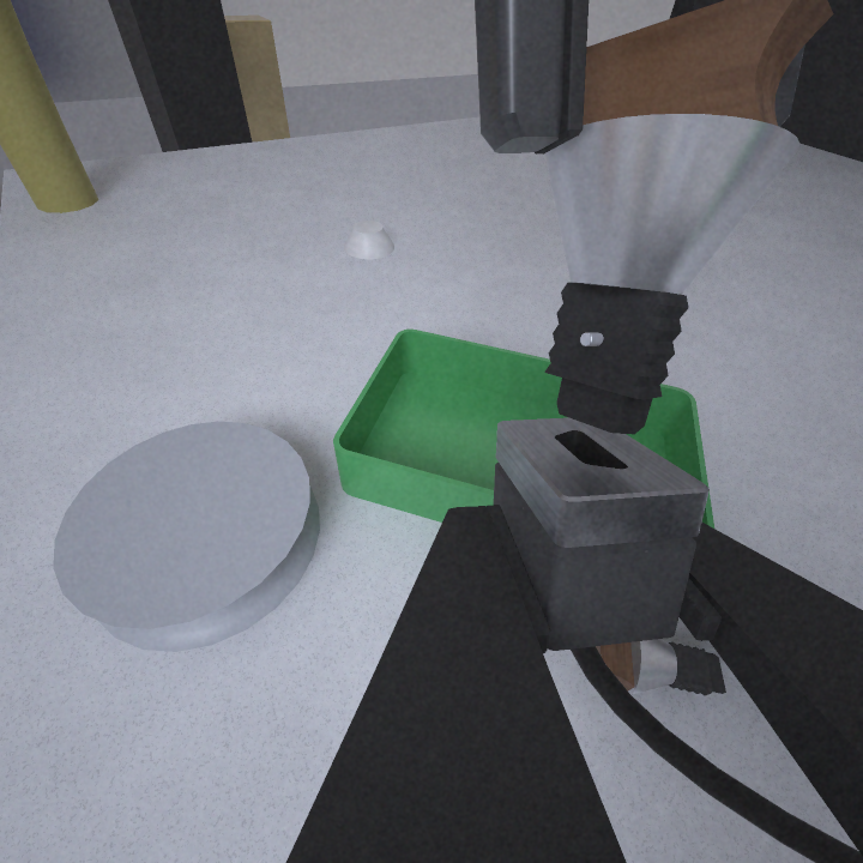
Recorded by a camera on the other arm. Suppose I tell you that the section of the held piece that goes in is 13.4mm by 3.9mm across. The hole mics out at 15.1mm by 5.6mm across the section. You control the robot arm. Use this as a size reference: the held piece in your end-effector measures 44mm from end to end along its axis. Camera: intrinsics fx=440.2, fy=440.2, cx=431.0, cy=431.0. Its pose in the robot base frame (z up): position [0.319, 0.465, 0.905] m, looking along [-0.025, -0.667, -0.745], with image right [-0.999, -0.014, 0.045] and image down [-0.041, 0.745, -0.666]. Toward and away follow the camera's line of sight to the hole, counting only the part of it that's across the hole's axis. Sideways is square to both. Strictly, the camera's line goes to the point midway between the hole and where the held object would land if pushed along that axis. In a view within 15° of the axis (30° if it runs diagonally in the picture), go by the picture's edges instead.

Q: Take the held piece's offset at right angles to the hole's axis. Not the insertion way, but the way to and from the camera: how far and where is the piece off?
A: 0.9 mm too close to the camera

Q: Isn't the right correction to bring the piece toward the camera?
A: No

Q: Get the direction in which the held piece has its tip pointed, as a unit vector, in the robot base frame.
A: [0.07, 0.48, -0.87]

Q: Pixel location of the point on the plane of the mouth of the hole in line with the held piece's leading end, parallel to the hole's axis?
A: [586, 450]

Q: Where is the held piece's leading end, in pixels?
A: [590, 421]

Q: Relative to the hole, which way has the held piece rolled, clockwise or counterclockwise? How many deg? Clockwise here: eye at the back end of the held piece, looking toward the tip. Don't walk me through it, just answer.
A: 31 degrees counterclockwise

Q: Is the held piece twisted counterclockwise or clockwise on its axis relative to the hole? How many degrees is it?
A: 31 degrees counterclockwise

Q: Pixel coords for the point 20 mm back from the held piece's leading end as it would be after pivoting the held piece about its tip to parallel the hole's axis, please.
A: [609, 270]

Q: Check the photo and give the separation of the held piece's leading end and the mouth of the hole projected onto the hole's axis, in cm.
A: 0.44

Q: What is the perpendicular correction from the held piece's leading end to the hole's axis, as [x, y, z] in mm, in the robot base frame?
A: [-0.1, -0.8, -0.4]

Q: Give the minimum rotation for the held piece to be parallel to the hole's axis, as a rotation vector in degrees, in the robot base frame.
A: [-1, 6, 3]

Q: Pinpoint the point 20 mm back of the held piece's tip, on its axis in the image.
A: [627, 272]

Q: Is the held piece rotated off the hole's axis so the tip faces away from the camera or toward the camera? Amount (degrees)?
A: 3 degrees toward

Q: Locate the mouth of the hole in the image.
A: [585, 448]

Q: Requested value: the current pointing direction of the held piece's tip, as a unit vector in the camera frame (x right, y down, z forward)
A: [-0.12, 0.94, 0.33]

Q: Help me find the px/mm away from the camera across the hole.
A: 2.4

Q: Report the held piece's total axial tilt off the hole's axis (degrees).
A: 7
